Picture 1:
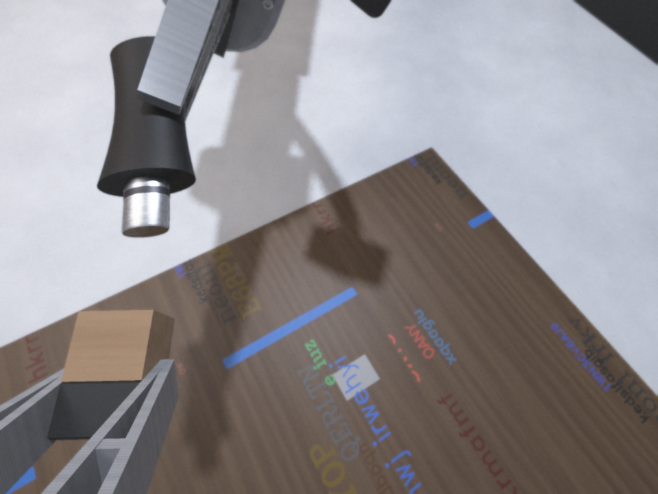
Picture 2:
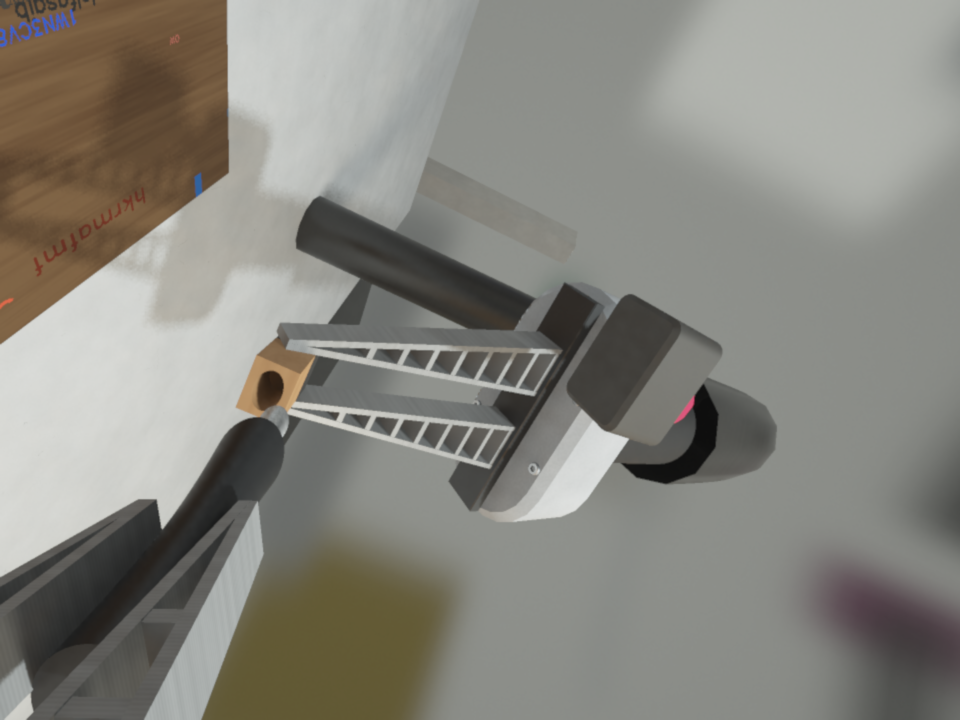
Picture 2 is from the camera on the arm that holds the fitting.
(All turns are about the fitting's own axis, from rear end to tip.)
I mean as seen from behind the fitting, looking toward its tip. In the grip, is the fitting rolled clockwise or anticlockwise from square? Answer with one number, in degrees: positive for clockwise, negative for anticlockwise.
29
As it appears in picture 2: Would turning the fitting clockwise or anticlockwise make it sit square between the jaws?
Anticlockwise
